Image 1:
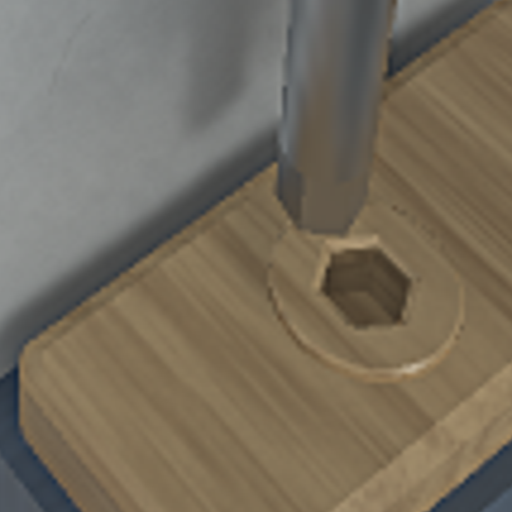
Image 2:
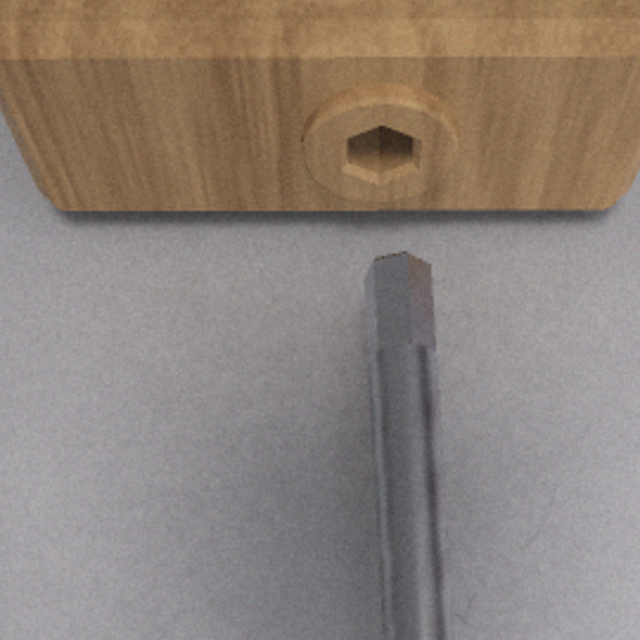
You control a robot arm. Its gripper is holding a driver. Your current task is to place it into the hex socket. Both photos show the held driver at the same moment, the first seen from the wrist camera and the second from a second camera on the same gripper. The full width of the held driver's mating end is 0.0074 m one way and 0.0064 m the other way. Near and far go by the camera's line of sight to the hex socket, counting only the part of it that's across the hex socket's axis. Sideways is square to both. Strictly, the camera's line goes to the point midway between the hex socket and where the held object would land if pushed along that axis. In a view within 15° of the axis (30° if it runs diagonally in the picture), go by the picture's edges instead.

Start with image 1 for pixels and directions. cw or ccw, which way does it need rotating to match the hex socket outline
ccw
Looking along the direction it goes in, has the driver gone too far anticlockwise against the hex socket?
No
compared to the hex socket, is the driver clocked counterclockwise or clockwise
clockwise
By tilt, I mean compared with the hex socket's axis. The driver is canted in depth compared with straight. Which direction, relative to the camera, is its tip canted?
Away from the camera
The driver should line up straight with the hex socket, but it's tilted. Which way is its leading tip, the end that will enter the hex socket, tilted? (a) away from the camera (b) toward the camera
a
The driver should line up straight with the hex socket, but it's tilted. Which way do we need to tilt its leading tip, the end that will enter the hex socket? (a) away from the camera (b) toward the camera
b
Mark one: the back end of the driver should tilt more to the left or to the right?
right
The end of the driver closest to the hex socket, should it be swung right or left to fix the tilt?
It should be swung left.
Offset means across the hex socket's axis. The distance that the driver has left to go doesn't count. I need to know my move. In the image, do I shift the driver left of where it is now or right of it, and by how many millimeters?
Right of it, 5 mm
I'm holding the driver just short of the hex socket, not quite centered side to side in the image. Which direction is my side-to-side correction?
Rightward.
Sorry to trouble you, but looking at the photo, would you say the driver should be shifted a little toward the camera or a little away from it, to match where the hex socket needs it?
toward
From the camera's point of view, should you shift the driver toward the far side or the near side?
The near side
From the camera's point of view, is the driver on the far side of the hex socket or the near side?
The far side
